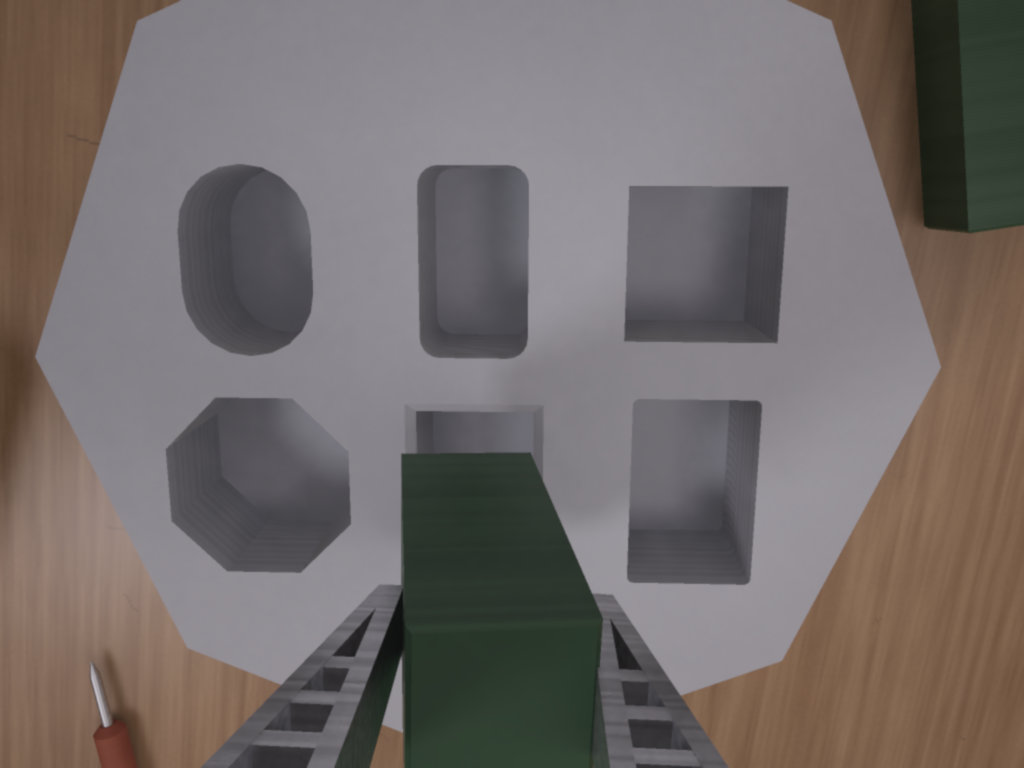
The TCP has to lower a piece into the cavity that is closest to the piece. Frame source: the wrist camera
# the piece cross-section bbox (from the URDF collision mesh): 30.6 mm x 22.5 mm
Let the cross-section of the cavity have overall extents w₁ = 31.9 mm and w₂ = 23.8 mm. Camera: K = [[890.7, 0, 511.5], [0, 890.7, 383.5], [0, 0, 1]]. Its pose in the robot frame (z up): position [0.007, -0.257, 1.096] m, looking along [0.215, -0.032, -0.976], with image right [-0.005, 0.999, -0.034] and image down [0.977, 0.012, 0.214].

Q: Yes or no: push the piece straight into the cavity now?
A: No. Tilt the piece's tail end 10° to the left, pivoting on its tip. Then slide it straight in.
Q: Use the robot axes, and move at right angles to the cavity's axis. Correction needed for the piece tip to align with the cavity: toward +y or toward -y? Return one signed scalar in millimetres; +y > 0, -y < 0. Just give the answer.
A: 0.1
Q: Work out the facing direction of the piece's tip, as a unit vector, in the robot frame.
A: [-0.05, -0.16, -0.99]
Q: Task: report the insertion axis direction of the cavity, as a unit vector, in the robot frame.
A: [0.00, 0.00, -1.00]
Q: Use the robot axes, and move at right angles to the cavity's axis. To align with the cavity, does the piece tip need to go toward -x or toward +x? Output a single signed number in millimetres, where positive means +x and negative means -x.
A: -0.2
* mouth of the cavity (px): (474, 490)
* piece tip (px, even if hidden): (464, 532)
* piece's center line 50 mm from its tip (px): (494, 701)
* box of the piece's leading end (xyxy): [404, 454, 525, 608]
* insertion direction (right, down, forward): [0.03, -0.21, 0.98]
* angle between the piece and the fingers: 10°
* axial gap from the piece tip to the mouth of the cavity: 22.3 mm
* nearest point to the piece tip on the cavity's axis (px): (464, 531)
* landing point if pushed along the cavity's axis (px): (473, 491)
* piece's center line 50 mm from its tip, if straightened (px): (429, 685)
